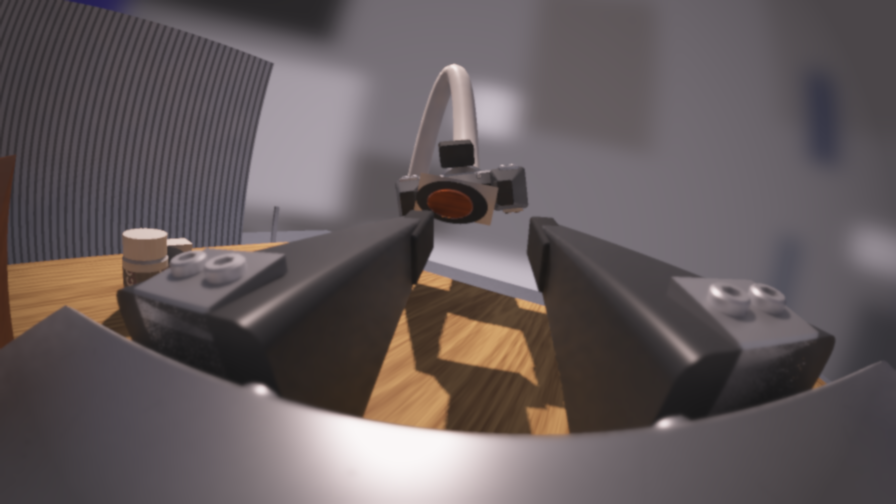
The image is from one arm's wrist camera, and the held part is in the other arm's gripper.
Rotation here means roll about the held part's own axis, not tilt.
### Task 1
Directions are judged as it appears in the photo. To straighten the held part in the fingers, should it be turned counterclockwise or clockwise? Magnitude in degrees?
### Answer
18° counterclockwise
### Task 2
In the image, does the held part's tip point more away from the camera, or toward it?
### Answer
toward
